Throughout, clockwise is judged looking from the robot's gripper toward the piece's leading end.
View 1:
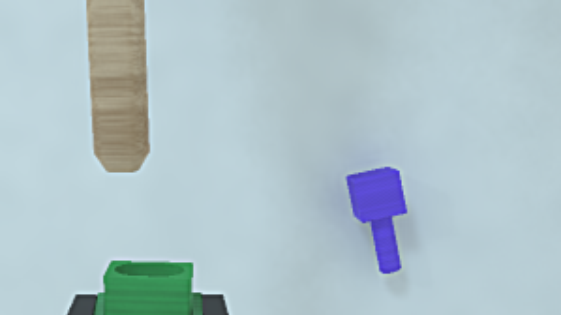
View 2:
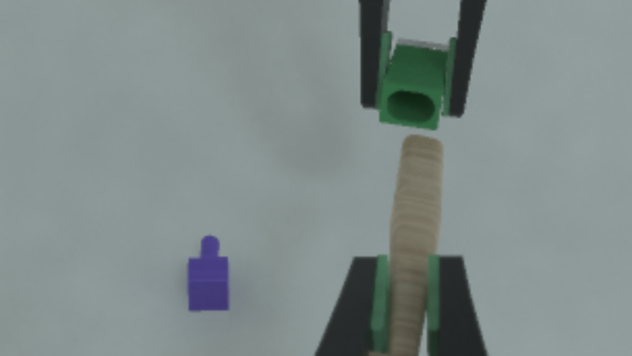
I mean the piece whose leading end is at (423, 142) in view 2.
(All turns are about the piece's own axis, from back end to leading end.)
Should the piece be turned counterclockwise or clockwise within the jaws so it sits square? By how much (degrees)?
Counterclockwise, 13°
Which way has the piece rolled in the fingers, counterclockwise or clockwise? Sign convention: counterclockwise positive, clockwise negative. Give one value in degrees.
-13
